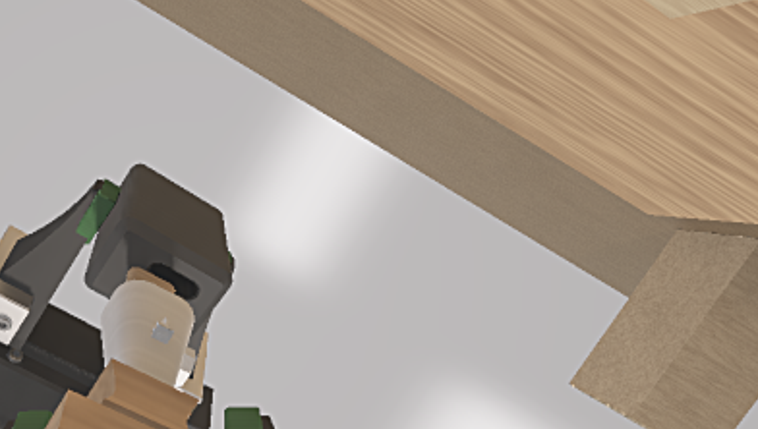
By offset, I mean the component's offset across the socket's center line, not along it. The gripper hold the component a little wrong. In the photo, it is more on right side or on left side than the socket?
Left side

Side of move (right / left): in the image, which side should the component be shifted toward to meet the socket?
Right

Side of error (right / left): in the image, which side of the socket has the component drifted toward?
Left

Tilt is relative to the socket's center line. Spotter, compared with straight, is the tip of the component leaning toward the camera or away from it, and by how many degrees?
Away from the camera, 1.5°

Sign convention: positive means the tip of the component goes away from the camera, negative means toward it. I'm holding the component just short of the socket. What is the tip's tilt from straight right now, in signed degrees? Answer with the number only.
1.5

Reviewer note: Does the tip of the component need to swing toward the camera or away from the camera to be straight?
The tip needs to swing 1.5° toward the camera.
